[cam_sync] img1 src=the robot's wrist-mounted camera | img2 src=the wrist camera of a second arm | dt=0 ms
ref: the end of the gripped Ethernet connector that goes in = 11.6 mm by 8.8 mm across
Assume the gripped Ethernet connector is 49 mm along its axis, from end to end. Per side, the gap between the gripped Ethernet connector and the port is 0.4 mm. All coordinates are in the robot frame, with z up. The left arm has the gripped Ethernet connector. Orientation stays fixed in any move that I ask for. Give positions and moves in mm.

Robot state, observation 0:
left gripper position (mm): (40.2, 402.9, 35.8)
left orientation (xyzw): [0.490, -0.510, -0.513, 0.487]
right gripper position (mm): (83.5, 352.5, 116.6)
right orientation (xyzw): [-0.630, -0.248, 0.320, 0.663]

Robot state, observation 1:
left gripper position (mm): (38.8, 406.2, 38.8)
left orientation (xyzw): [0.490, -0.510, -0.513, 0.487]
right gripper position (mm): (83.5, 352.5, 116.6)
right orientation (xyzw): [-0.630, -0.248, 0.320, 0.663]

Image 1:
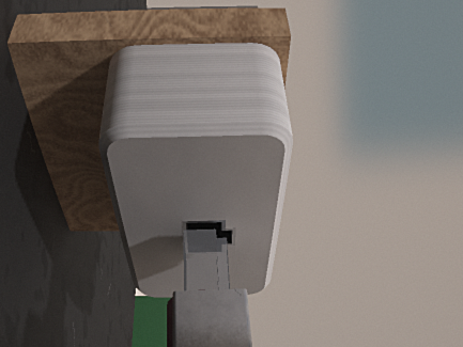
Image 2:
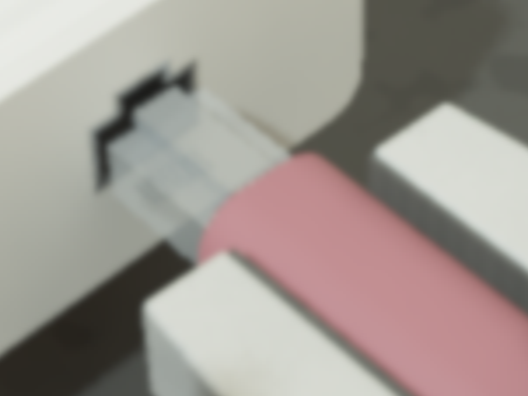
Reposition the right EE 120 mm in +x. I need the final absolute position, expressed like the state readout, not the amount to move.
(203.5, 352.5, 116.6)
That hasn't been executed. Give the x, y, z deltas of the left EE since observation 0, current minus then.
(-1.4, 3.3, 3.0)
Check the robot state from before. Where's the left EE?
(38.8, 406.2, 38.8)
